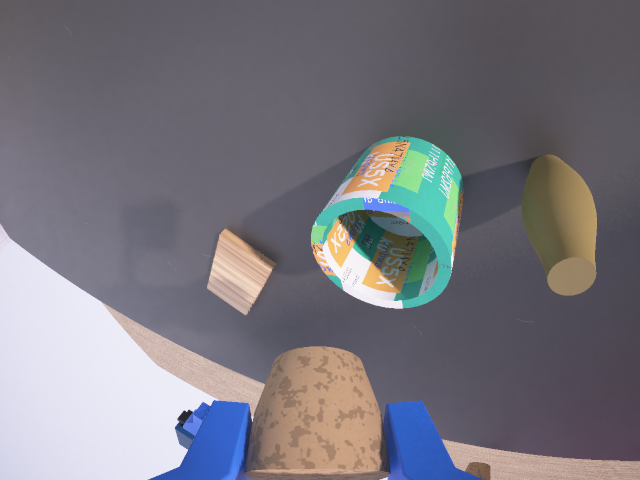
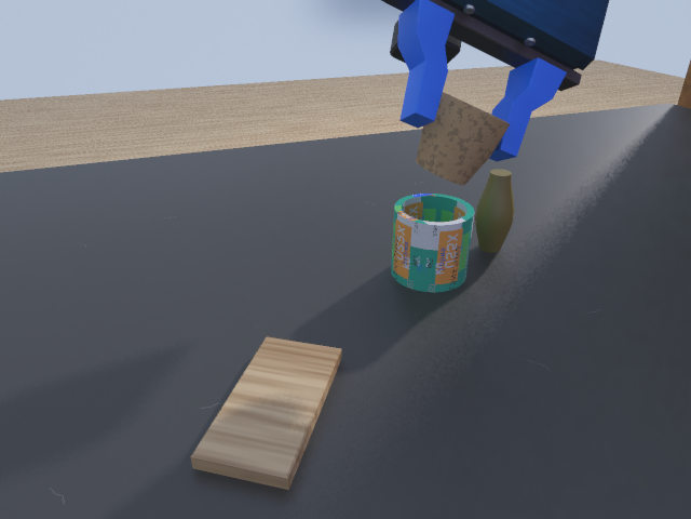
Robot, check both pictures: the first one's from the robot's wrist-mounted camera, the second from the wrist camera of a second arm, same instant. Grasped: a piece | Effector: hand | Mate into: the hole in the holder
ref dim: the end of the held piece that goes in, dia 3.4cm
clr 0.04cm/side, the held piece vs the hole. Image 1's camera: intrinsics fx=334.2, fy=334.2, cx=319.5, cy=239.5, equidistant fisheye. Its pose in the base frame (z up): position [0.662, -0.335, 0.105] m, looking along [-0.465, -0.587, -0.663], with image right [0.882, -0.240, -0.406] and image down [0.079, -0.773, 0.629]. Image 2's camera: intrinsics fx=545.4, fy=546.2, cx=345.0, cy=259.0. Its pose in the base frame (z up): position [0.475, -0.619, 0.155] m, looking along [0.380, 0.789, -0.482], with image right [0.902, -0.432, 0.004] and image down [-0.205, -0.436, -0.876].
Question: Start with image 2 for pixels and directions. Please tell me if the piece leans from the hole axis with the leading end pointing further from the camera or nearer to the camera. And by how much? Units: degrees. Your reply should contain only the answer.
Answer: nearer, 10°

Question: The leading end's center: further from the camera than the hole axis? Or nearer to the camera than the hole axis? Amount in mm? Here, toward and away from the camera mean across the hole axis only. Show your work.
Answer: Image 2: leading end at [440, 172], hole at [434, 208]
Image 1: leading end at [317, 367], hole at [378, 260]
Let g be the gap along the axis, d the offset away from image 2's camera, and s the offset to the right in image 2
s ≈ 1.6 mm
In image 2 it looks 16.9 mm out along the axis: 0.92 g + 0.39 d = 16.9
In image 1 it looks 35.5 mm out along the axis: 0.73 g - 0.67 d + 0.14 s = 35.5
Solving: g = 27.8 mm, d = -22.3 mm
Final answer: nearer, 22.3 mm

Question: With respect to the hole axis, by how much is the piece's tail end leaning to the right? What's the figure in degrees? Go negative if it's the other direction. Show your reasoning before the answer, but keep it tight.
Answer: Leading end at [440, 172]
30 mm back along its center line: [471, 112]
If it were straight, that would be at [446, 108]
The difference has a component of 25.2 px to the right
At about 2.27 px/mm, that's 25.2 / 2.27 = 11.1 mm
Its tail end leans asin(11.1 / 30) = 22° that way, so its leading end points to the left
Final answer: 22
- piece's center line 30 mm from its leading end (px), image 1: [317, 469]
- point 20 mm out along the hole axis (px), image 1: [354, 314]
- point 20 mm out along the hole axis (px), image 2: [437, 172]
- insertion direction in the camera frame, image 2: [0.00, 0.88, 0.48]
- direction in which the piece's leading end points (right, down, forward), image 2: [-0.40, 0.85, 0.35]
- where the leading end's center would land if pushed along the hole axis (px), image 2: [435, 226]
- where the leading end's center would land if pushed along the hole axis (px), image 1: [351, 298]

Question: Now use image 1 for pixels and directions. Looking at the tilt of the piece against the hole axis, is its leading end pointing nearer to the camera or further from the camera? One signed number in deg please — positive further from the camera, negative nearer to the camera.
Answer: 6

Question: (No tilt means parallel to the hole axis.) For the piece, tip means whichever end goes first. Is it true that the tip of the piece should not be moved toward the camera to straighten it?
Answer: No
